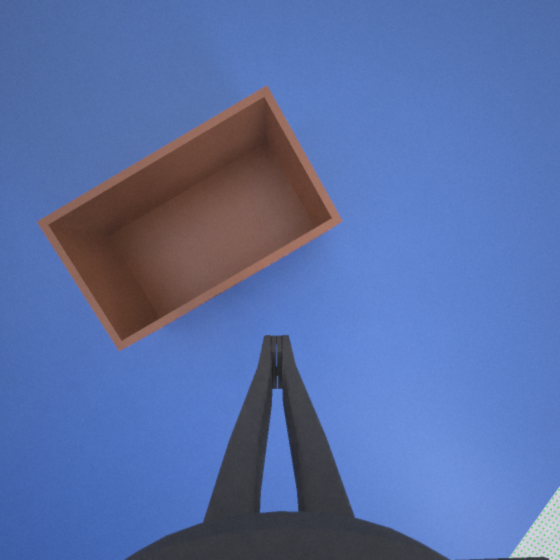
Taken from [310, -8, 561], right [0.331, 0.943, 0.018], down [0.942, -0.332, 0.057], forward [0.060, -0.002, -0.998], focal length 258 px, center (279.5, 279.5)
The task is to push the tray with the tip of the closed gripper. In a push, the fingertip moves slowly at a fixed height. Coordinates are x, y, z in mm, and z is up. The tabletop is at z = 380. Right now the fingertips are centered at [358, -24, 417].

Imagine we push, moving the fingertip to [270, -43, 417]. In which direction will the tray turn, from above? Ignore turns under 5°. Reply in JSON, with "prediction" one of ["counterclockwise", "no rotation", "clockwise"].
{"prediction": "no rotation"}

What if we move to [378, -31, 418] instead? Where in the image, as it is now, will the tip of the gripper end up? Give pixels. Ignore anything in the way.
[276, 390]

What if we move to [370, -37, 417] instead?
[262, 380]

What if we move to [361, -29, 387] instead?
[270, 345]

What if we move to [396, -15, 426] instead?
[316, 418]
